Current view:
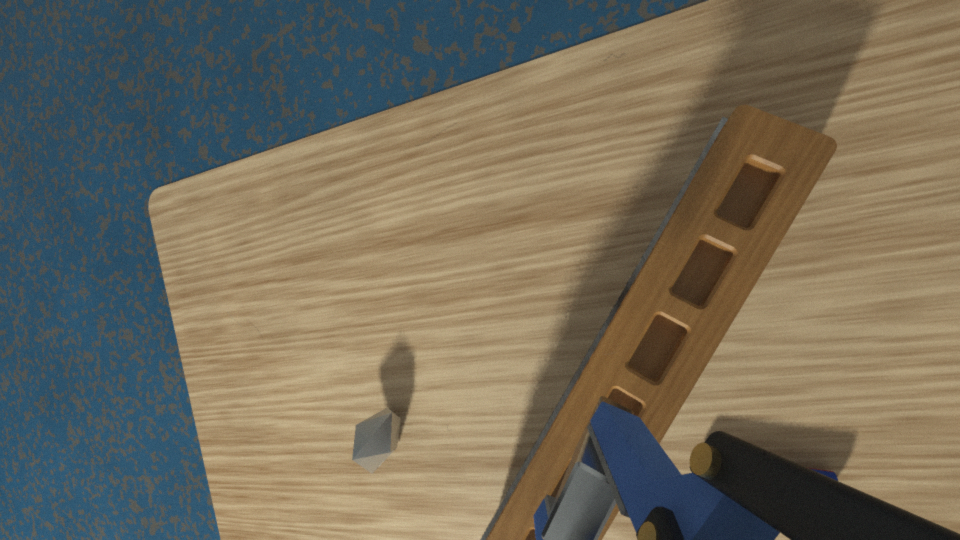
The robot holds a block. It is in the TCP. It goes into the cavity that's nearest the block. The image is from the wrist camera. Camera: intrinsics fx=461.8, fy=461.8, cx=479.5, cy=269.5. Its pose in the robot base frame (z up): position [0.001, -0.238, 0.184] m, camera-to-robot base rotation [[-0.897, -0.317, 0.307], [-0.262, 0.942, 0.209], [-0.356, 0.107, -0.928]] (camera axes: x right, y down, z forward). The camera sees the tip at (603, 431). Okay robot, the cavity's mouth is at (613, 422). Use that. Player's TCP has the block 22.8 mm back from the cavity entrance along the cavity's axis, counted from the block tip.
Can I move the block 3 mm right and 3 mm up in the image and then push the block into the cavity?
Not yet. That move goes the wrong way. Tilt the block's rear end 5° right and 6° up in the image, pivoting on its tip. Twist it 5° clockwise, as seen from its rear end. Shift the block 3 mm right and 3 mm down in the image. Then guide it straight in.

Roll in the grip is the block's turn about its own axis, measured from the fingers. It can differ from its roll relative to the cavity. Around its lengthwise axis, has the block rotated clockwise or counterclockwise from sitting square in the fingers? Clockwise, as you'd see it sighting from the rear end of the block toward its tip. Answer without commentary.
Counterclockwise

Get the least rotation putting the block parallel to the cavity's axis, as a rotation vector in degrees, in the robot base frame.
[8, -3, 0]

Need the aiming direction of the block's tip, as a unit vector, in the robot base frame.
[-0.02, 0.04, -1.00]

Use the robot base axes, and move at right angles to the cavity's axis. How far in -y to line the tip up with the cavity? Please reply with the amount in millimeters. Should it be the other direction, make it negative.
-2
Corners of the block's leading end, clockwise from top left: (602, 397), (631, 412), (604, 465), (577, 449)
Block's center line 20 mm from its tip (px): (595, 462)
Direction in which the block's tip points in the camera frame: [0.36, -0.06, 0.93]
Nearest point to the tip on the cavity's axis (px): (614, 443)
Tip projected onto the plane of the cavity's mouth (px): (605, 412)
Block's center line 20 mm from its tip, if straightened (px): (602, 454)
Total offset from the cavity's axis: 4 mm
